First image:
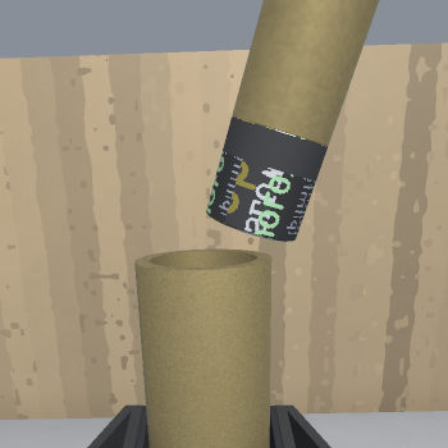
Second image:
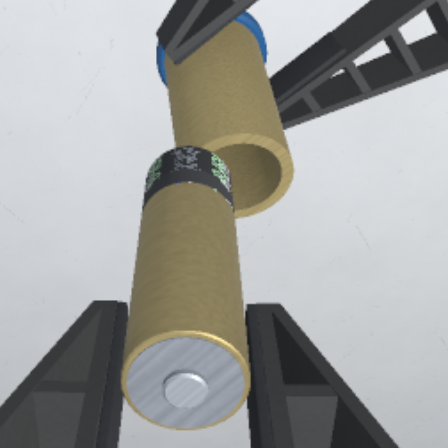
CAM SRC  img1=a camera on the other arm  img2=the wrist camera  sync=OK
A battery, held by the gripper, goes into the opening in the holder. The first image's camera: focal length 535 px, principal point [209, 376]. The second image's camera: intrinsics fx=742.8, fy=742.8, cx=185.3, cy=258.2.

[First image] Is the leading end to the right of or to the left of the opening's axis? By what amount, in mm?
7.1 mm right
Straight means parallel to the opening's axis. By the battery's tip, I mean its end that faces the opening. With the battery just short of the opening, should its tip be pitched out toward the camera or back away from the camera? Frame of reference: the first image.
Out toward the camera
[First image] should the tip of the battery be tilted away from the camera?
no
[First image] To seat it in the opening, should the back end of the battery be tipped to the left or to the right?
left
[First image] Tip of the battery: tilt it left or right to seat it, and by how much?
Right by 18°
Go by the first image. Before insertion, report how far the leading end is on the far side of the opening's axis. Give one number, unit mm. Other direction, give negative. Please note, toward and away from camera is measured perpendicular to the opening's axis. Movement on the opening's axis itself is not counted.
+5.9
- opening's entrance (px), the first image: [203, 258]
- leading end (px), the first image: [250, 227]
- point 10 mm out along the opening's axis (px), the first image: [200, 185]
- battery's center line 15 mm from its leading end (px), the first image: [282, 122]
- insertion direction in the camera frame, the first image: [0.03, 0.93, 0.36]
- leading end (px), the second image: [188, 185]
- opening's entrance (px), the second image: [237, 178]
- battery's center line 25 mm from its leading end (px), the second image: [187, 264]
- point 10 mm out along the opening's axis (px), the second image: [245, 219]
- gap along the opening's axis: 3.7 mm
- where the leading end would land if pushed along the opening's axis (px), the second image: [186, 170]
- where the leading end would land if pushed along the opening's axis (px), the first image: [250, 251]
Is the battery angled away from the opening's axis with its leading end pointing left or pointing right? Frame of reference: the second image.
right
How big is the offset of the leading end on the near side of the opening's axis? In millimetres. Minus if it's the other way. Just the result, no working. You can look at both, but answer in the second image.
+4.0
